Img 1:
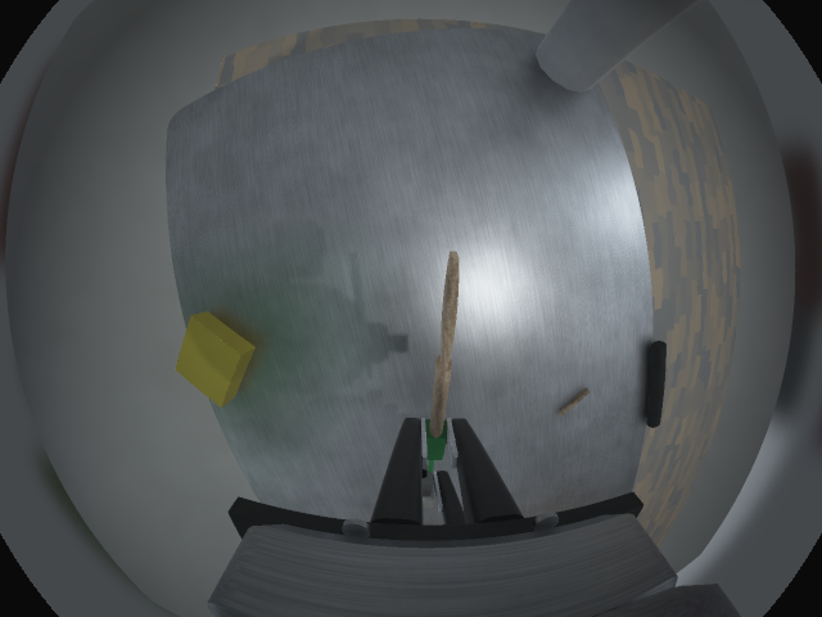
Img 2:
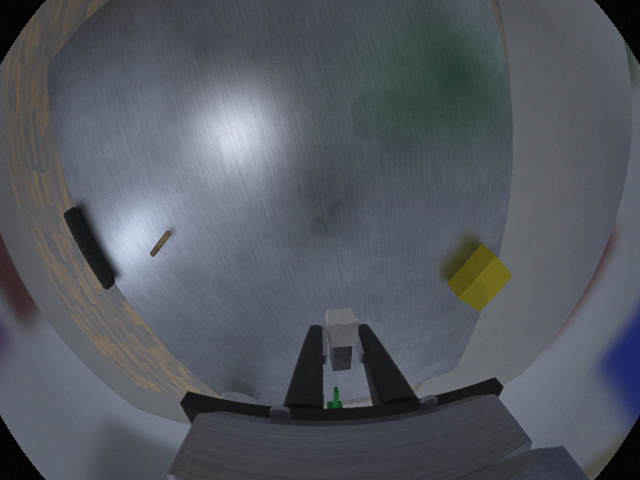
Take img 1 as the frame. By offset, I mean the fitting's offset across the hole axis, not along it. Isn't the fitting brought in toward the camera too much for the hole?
Yes
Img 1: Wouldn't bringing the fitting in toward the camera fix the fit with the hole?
No
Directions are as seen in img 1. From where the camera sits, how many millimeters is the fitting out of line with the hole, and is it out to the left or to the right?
2.3 mm, to the right
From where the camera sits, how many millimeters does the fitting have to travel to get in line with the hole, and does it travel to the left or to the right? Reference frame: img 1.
2.3 mm, to the left
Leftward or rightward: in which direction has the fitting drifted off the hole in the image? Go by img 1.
Rightward
